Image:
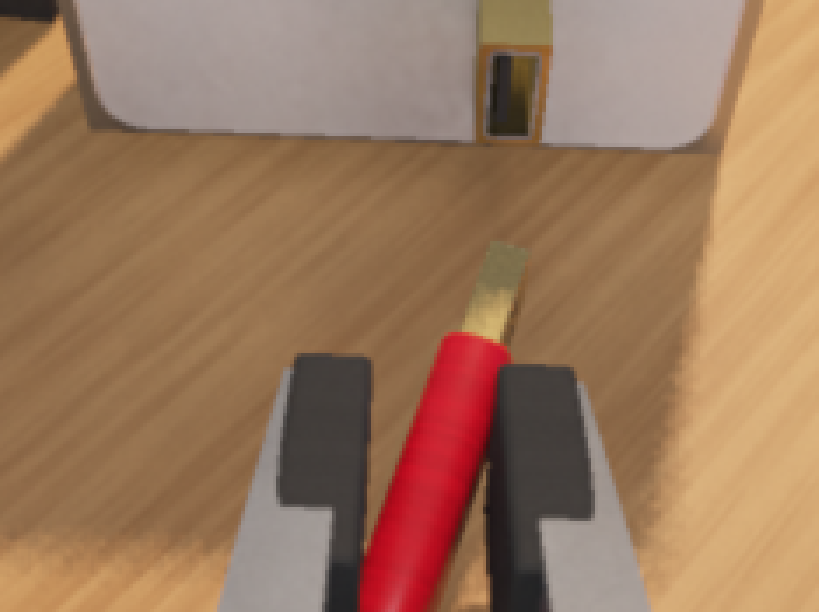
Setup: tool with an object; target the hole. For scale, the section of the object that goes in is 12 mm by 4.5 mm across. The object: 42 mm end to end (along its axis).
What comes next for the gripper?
Swing the object's tail end 16.5° right and 7.8° closer to the camera, pivoting on its tip. Move the object 0.6 mm right and 9.8 mm closer to the camera. Then push it straight in.
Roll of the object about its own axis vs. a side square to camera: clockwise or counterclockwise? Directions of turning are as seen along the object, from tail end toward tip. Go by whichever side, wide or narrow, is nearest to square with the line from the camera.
Counterclockwise
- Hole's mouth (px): (511, 96)
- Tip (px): (508, 272)
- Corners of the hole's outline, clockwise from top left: (493, 54), (538, 55), (529, 136), (486, 135)
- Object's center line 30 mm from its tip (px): (424, 520)
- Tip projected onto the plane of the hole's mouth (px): (507, 157)
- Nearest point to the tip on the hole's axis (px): (513, 213)
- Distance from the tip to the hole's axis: 9.8 mm
